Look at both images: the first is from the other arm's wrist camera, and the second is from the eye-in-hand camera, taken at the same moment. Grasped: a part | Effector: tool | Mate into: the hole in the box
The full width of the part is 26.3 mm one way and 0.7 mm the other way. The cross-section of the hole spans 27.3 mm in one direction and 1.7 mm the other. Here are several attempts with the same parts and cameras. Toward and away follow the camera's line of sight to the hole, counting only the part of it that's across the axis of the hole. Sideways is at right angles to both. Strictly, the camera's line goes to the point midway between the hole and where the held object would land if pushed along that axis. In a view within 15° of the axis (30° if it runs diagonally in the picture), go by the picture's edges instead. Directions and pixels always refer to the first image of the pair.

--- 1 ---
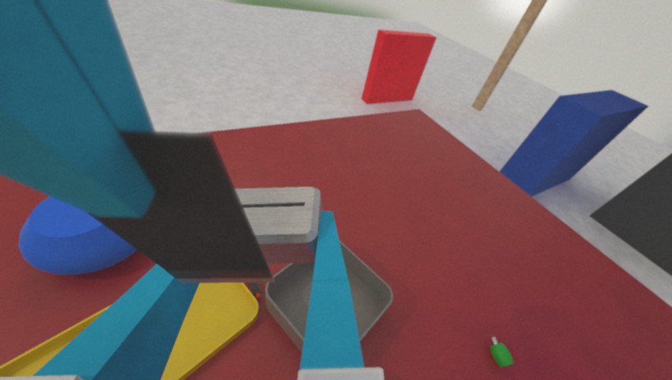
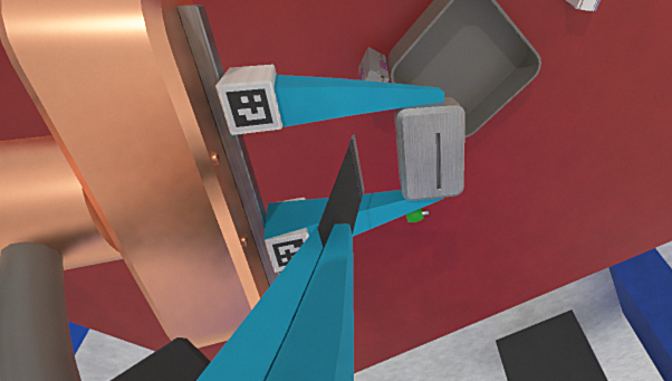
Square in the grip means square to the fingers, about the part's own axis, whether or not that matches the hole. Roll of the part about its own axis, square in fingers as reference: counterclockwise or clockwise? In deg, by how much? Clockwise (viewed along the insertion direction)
0 degrees

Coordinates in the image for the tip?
(229, 281)

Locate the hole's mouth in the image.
(270, 204)

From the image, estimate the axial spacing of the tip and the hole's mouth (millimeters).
3.8 mm

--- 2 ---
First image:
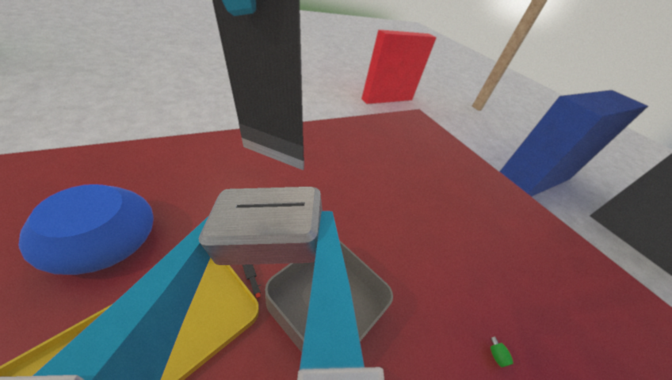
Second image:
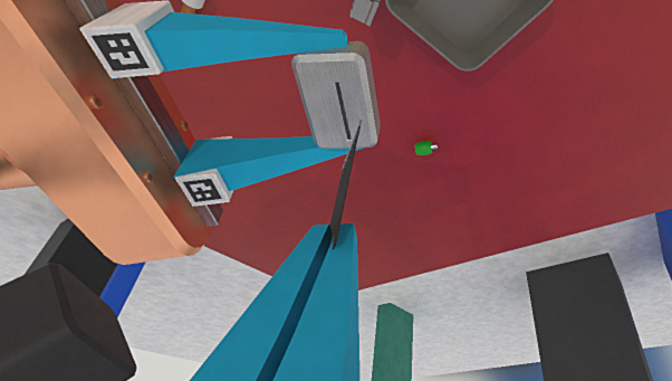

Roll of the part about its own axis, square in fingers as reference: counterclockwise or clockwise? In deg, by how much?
clockwise, 26 degrees

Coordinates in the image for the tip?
(273, 157)

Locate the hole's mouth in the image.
(270, 204)

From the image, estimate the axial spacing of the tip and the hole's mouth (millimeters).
18.8 mm

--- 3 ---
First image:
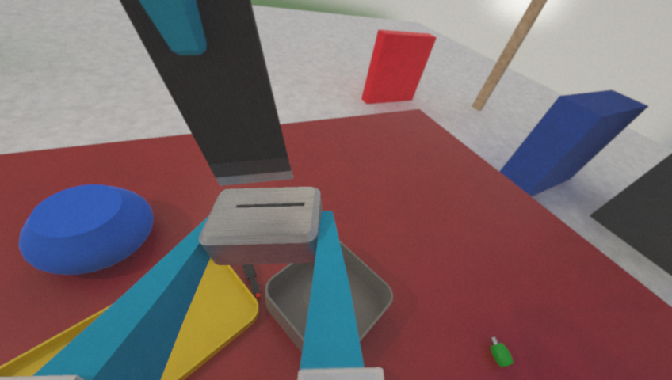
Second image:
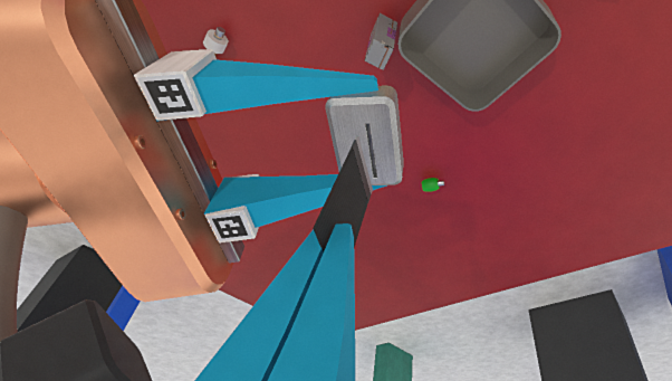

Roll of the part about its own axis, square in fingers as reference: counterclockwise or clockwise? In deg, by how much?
counterclockwise, 5 degrees

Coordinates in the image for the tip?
(256, 181)

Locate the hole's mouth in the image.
(270, 204)

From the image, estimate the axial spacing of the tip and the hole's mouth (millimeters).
13.2 mm

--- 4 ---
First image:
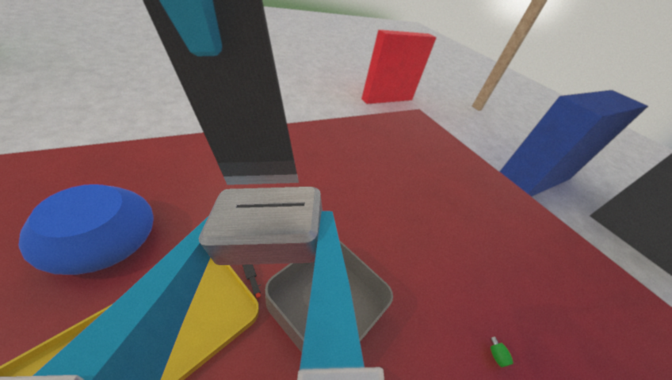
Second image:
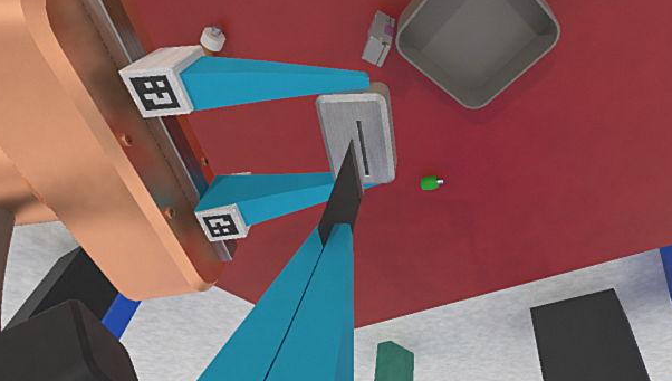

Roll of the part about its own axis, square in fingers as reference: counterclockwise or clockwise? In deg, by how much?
0 degrees

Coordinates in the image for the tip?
(263, 183)

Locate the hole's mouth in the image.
(270, 204)

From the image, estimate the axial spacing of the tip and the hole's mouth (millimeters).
11.8 mm

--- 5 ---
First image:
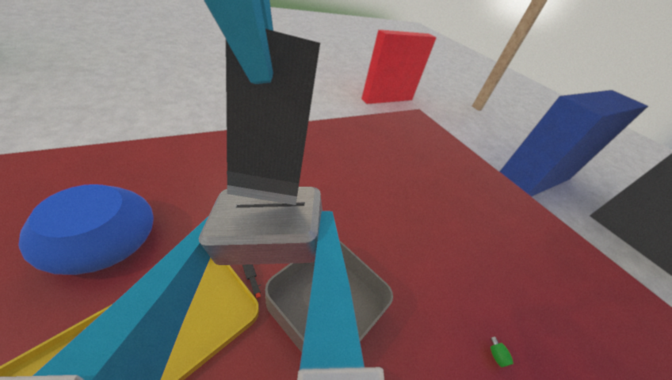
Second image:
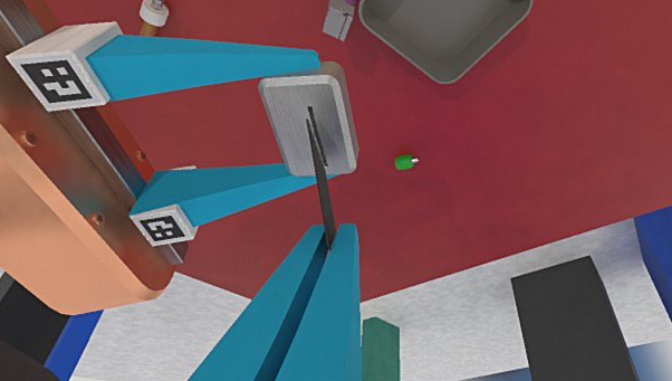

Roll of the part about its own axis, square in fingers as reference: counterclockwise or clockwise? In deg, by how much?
clockwise, 3 degrees

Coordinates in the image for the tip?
(262, 199)

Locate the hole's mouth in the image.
(270, 204)

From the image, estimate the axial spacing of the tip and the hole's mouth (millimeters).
3.5 mm
